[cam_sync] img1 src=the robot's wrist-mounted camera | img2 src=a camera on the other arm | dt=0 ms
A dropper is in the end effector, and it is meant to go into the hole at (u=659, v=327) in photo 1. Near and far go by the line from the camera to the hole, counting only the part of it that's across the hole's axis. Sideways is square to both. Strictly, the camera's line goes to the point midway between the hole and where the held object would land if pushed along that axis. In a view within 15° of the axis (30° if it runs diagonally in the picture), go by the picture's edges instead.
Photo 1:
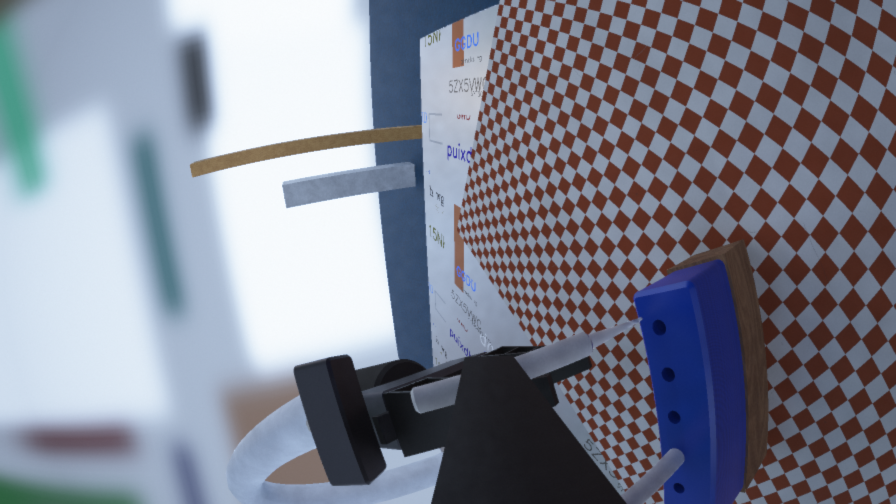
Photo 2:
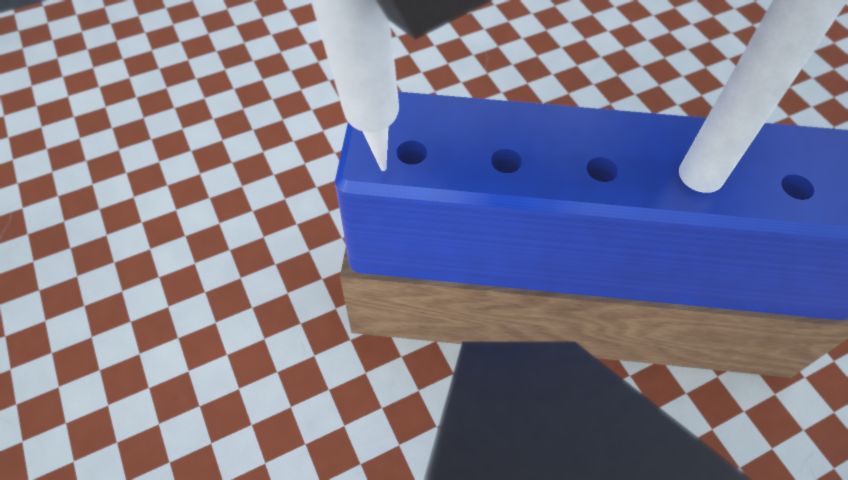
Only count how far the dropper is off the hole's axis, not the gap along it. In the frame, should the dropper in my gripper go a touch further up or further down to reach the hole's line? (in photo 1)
down
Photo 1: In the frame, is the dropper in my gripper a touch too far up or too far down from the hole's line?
up
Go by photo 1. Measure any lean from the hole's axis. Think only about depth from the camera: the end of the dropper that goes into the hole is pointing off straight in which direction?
Toward the camera
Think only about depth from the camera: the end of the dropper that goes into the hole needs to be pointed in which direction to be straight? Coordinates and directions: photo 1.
Away from the camera
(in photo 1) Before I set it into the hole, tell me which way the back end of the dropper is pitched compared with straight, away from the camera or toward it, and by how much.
Away from the camera by 15°
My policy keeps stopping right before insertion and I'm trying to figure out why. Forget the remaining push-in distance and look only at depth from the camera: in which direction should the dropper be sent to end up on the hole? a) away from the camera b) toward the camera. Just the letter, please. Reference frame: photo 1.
b
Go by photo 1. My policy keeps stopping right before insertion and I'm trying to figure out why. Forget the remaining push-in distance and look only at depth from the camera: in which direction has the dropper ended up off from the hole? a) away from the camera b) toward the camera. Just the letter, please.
a
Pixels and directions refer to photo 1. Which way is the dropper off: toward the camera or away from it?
Away from the camera, 3.7 mm.
